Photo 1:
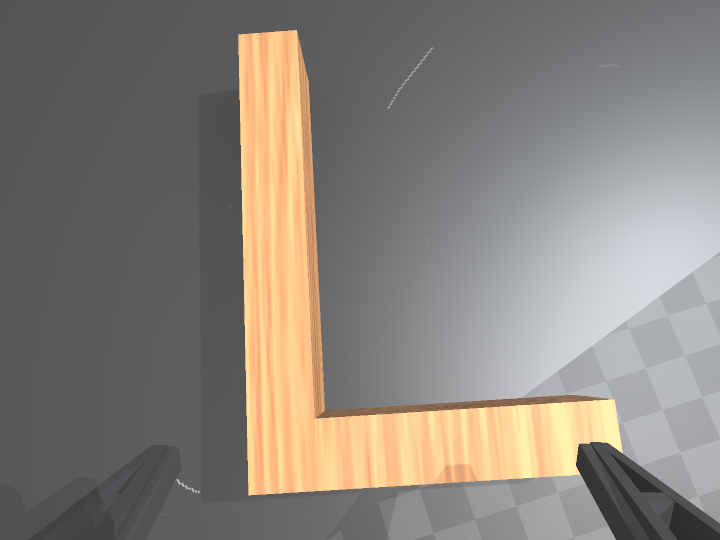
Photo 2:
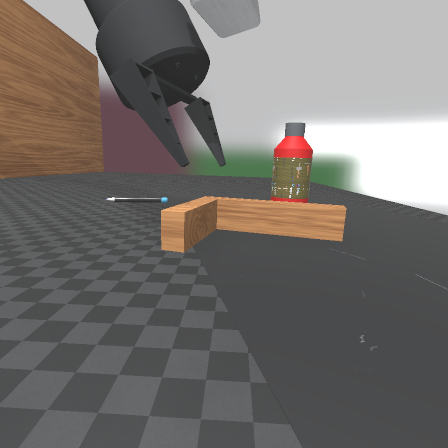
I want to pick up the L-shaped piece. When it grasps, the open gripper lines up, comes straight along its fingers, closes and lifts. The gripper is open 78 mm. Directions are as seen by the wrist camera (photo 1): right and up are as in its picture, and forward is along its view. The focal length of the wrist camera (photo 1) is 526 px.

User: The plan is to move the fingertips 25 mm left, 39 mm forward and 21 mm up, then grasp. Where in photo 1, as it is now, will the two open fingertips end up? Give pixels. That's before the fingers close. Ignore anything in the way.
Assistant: (139, 328) and (425, 325)

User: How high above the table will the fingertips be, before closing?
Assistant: 26 mm

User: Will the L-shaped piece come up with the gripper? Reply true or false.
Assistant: true

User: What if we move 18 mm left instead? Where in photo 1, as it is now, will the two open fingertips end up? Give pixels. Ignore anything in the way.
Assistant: (91, 456) and (485, 453)

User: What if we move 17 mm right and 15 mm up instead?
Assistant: (265, 382) and (662, 378)
